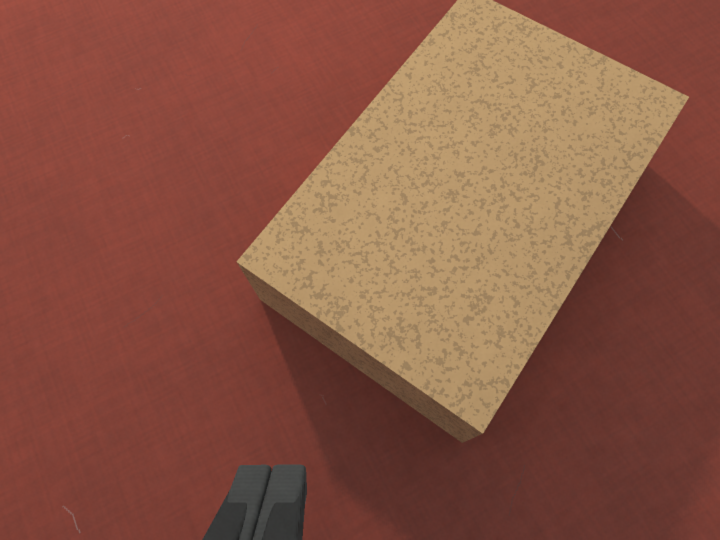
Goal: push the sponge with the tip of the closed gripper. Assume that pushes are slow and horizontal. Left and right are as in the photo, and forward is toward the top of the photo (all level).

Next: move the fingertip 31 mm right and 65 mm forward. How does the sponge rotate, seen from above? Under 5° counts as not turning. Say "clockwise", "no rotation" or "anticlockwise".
clockwise

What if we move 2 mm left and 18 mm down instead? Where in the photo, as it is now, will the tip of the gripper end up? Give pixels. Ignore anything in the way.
[276, 479]

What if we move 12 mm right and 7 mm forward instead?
[326, 446]
